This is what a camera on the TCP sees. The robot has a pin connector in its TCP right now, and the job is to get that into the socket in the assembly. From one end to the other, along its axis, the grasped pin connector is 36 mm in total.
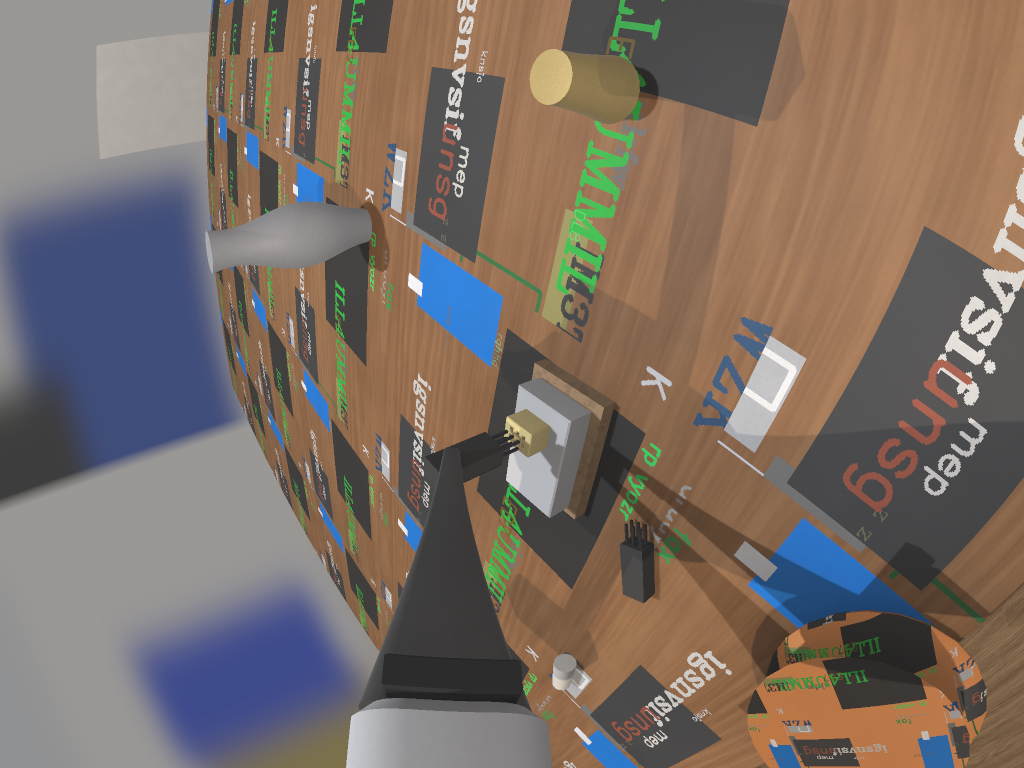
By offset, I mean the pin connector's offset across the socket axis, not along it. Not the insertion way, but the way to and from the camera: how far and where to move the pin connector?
1.2 mm closer to the camera
